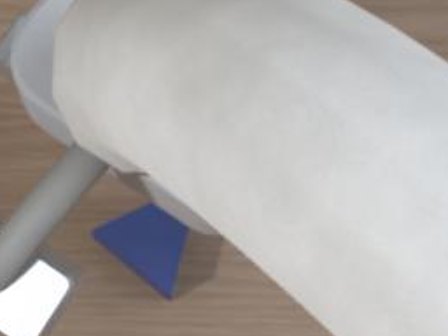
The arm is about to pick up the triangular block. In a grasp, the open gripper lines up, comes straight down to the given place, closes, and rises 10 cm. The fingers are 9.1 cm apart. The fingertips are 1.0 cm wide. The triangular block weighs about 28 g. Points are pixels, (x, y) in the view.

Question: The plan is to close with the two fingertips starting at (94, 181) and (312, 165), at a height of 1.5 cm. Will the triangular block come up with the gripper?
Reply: No.
